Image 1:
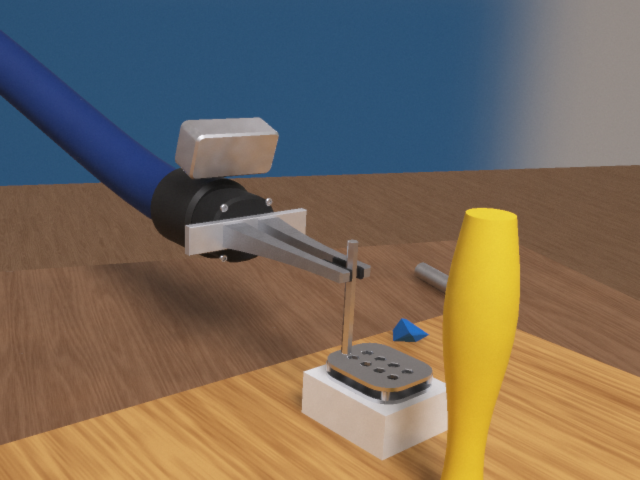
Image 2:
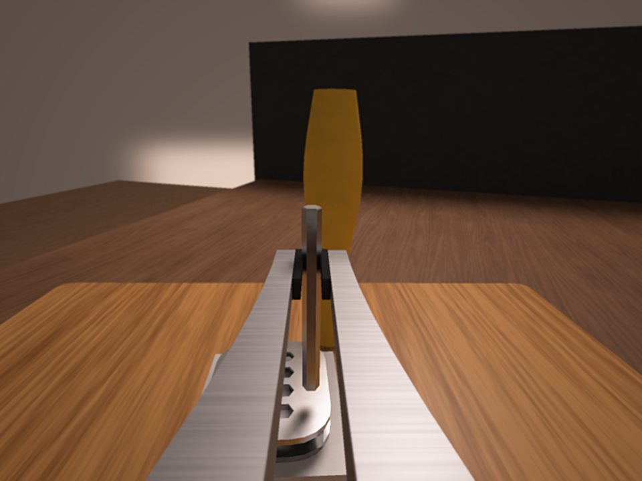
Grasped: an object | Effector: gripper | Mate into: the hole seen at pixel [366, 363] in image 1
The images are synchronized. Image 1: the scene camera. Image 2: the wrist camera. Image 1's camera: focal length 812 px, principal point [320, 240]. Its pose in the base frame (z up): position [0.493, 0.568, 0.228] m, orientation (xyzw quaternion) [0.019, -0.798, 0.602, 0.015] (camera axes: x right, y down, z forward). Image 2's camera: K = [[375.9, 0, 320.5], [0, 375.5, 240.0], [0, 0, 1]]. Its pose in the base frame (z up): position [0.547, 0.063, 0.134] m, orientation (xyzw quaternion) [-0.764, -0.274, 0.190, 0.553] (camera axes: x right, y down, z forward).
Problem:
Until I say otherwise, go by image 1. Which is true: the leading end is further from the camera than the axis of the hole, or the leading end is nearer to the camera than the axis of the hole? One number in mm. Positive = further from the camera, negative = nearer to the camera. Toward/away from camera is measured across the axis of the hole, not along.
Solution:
-2.5

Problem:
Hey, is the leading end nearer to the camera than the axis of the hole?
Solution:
Yes

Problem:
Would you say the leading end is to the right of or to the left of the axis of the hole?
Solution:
Left

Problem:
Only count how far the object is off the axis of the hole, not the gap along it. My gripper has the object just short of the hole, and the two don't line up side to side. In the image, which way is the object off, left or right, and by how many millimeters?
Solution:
Left, 11.6 mm
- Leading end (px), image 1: [346, 352]
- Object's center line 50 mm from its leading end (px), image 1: [351, 268]
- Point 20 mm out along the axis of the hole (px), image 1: [368, 330]
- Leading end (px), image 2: [310, 386]
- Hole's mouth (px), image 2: [283, 390]
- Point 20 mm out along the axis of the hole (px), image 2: [282, 344]
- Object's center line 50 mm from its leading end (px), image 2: [311, 255]
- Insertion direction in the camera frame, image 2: [-0.01, 0.95, 0.32]
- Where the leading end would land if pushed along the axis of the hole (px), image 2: [310, 401]
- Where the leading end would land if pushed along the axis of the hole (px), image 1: [345, 364]
